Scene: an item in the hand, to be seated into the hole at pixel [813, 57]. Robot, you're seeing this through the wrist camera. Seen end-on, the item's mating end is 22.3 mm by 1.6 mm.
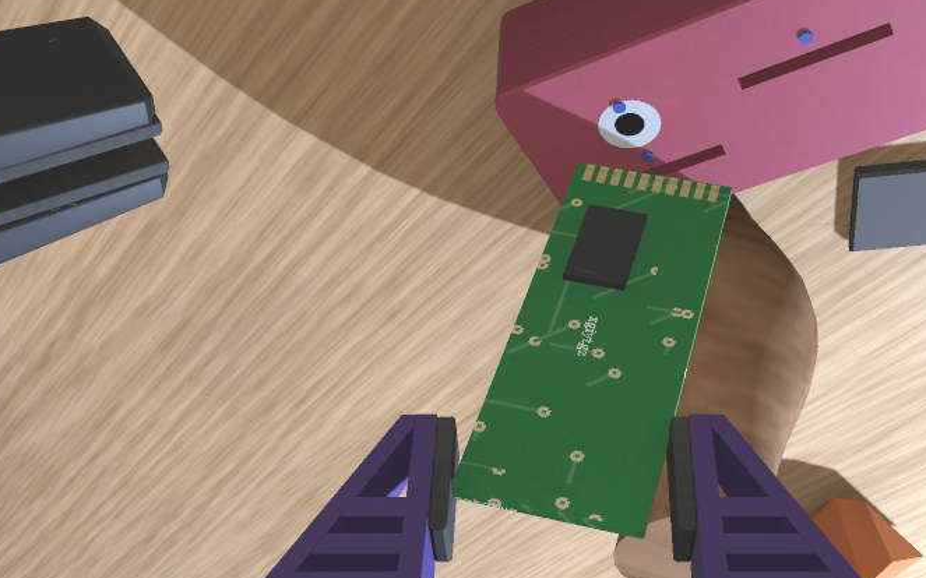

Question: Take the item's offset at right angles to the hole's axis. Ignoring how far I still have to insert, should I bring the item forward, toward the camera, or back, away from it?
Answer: I should bring it forward.
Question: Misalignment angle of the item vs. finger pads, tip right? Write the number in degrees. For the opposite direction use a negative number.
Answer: 14
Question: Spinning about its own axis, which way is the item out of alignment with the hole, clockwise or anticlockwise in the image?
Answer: It's out clockwise.
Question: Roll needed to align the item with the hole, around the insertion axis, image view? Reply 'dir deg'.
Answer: ccw 26
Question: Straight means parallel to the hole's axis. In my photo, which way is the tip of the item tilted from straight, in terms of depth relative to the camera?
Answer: Away from the camera
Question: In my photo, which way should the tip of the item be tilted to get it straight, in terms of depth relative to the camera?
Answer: Toward the camera
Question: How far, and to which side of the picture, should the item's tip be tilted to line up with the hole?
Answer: 13° to the left
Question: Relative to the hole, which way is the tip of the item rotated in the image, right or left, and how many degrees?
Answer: Right, 13 degrees
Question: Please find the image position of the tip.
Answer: [654, 177]
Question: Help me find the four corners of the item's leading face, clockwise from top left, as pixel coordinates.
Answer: [579, 161], [732, 186], [731, 195], [578, 169]
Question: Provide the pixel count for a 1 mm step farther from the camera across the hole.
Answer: 5.4
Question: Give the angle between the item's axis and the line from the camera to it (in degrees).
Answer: 40
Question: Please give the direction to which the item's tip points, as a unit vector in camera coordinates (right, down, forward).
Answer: [0.25, -0.74, 0.62]
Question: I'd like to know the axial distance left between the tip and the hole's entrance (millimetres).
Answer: 18.9
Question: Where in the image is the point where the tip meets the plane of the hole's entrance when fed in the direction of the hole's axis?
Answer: [649, 89]
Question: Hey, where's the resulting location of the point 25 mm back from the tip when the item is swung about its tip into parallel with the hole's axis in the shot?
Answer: [661, 313]
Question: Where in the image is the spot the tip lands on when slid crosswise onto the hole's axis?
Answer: [829, 145]
